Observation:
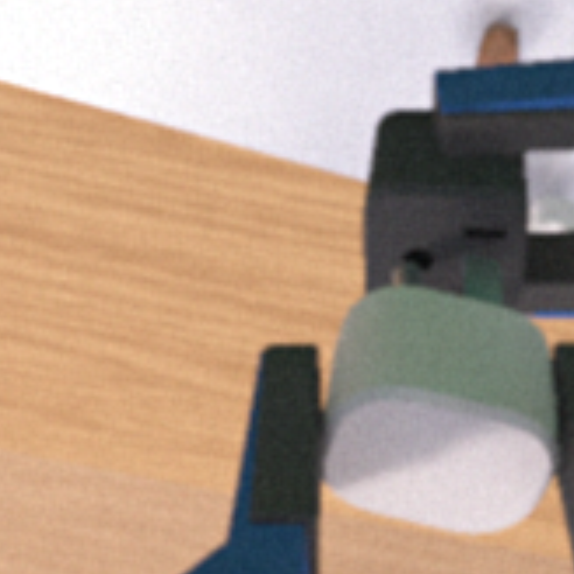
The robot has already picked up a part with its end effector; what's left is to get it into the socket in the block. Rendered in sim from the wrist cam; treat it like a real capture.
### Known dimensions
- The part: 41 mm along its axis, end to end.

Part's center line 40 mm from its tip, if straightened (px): (433, 462)
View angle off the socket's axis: 39°
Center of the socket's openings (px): (452, 262)
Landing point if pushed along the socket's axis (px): (441, 276)
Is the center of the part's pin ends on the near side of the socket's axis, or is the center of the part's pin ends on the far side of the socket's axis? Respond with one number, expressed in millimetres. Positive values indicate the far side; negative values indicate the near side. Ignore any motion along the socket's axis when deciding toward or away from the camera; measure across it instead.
+3.2
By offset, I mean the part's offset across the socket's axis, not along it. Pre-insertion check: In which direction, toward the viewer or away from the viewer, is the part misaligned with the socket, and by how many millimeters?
Away from the viewer, 3.2 mm
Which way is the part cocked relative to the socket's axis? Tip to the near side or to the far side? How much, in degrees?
0°
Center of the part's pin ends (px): (441, 279)
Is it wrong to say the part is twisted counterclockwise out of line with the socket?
Yes
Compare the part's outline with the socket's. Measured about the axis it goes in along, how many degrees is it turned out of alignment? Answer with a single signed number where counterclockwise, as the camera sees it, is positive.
-14 degrees
